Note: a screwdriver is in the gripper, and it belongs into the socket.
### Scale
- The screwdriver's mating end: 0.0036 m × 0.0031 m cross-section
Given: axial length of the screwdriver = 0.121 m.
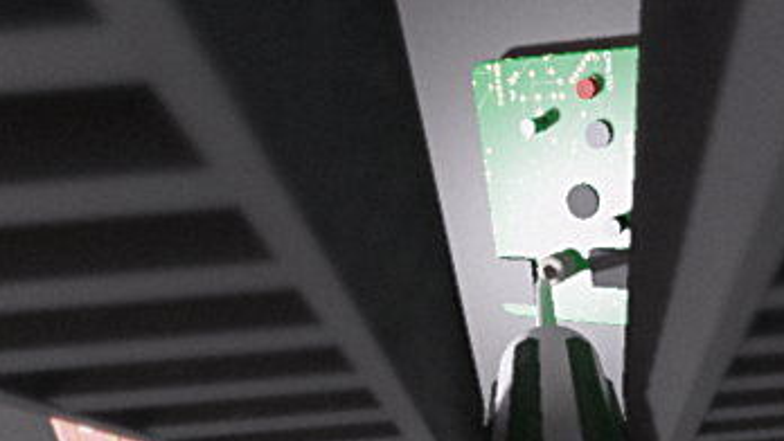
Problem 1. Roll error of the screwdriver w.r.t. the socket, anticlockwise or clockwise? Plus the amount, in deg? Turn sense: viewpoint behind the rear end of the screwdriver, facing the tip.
Hard to tell from this view: somewhere between 11° clockwise and 29° anticlockwise. I'd look again from closer, or from another side.
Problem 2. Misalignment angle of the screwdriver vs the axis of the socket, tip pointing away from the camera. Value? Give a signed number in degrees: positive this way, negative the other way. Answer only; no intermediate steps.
32
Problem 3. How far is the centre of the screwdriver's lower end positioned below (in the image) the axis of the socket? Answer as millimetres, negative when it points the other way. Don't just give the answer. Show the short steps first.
Tip at (543, 284), socket at (550, 272)
Gap along the axis ≈ 3.3 mm
Pushed straight in, it lands at (551, 280)
Its miss has a component of 7.7 px toward the bottom of the picture
Scale that way ≈ 4.53 px/mm
Offset = 7.7 / 4.53 = 1.7 mm
Final answer: 1.7
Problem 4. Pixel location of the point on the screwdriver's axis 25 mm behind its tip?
(545, 310)
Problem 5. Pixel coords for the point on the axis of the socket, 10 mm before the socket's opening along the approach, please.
(525, 285)
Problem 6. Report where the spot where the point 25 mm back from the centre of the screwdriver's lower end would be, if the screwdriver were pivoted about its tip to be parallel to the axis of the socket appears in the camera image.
(476, 322)
